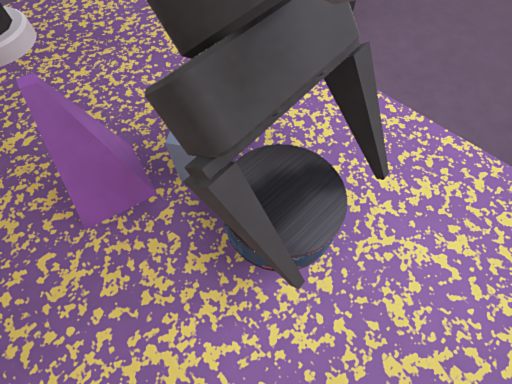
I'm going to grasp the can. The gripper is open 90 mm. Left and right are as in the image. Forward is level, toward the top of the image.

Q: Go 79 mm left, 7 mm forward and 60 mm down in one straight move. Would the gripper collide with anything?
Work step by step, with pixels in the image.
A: Path of the gripper's tip: (344, 225) to (227, 247)
Height above the table: 35 mm to -25 mm
After 24 mm, a finger hits the can at (329, 163).
Answer: Yes.
